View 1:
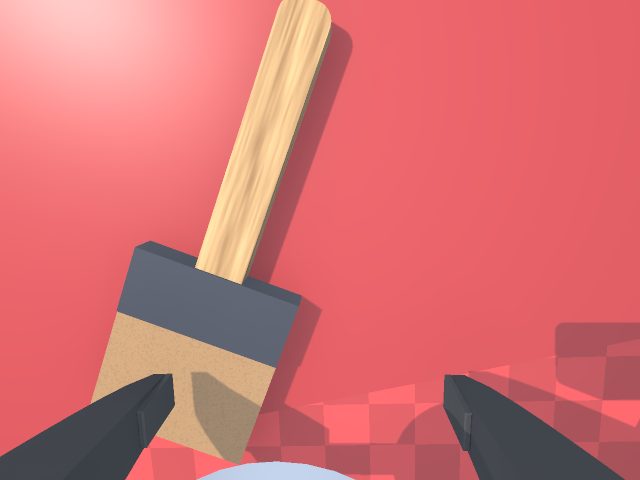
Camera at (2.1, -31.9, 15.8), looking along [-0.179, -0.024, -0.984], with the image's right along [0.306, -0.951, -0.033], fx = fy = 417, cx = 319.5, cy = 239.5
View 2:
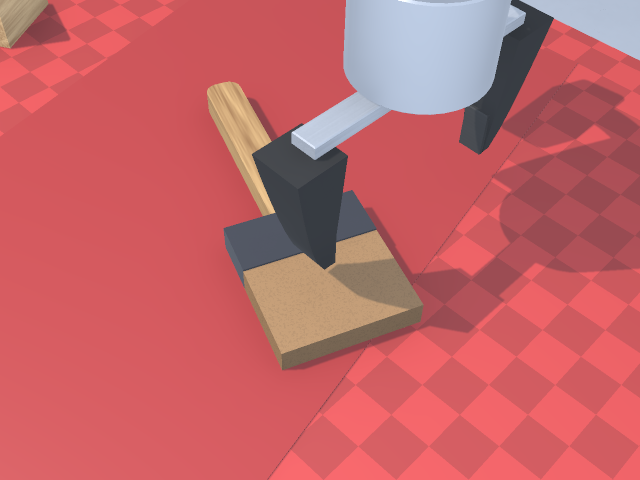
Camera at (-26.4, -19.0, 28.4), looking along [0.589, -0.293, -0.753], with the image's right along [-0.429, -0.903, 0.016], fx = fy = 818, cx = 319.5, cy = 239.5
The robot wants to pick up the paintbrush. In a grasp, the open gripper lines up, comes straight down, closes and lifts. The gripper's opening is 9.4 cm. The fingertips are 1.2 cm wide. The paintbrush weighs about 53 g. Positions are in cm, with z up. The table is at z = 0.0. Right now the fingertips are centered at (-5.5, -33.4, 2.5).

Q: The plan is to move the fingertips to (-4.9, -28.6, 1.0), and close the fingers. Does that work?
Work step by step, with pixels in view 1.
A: Open fingertips: (71, 316) and (316, 315)
Their height above the table: 1.0 cm
Way in: clear.
The fingers overlap it by 0.3 cm from their tips.
Width at the pads: 7.1 cm
Once gripped, the pads press on it about 10° from head-on.
Weight: about 53 g
Center of mass: (216, 288), 1.1 cm horizontally from the middle of where it's gripped
The pads can hold that.
Answer: Yes.

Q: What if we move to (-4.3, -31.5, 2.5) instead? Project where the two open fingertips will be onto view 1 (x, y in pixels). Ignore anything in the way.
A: (128, 341) and (402, 341)

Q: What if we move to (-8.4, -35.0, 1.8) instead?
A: (203, 458) and (451, 461)
